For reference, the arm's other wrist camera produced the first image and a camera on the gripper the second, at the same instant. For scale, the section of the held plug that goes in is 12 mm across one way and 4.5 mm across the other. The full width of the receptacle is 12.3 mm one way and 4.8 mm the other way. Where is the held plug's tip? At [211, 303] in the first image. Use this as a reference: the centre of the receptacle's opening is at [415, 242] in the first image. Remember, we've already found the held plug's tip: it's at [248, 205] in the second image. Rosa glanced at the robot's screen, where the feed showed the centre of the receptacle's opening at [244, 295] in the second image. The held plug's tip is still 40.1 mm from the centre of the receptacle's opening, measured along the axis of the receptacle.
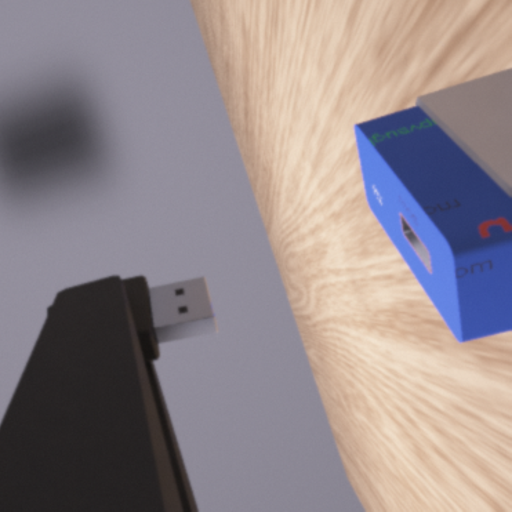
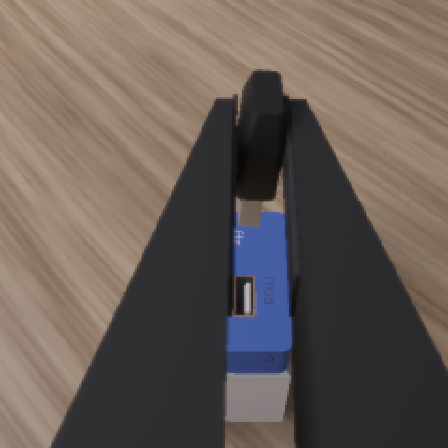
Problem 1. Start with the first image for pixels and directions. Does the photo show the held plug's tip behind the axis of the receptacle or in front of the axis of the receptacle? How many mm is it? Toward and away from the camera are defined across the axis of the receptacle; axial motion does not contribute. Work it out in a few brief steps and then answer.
The first image: leading end at [211, 303], receptacle at [415, 242]
The second image: leading end at [248, 205], receptacle at [244, 295]
Let g be the gap along the axis, d the offset away from the first image's camera, and s the offset downward in the first image
s ≈ 1.3 mm
In the first image it looks 38.7 mm out along the axis: 0.97 g + 0.23 d = 38.7
In the second image it looks 0.1 mm across the axis (right is positive): -0.69 d - 0.72 s = 0.1
Solving: g = 40.3 mm, d = -1.5 mm
=> In front, 1.5 mm
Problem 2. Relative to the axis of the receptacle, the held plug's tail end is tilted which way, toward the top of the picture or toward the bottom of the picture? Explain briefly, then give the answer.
Leading end at [211, 303]
10 mm back along its center line: [162, 313]
If it were straight, that would be at [163, 316]
The difference has a component of 3.1 px toward the top of the picture
At about 5.08 px/mm, that's 3.1 / 5.08 = 0.6 mm
Its tail end leans asin(0.6 / 10) = 3° that way, so its leading end points toward the bottom of the picture
=> Up
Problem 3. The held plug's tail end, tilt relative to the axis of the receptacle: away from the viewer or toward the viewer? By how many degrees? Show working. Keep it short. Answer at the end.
If it were straight, the held plug would be seen about 93° from end-on
It's seen about 90° from end-on
Its tail end leans 93 - 90 = 3° toward the viewer, so its leading end points away from the viewer
=> Toward, 3 degrees
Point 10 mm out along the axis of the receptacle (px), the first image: [361, 256]
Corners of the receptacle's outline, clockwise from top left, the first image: [400, 214], [428, 252], [430, 272], [403, 232]
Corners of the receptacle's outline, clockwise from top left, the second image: [235, 276], [253, 277], [253, 315], [234, 315]
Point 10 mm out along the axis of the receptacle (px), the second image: [245, 274]
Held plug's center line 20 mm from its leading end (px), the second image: [259, 142]
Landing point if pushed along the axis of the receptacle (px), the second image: [244, 301]
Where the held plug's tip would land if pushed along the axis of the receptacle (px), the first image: [419, 248]
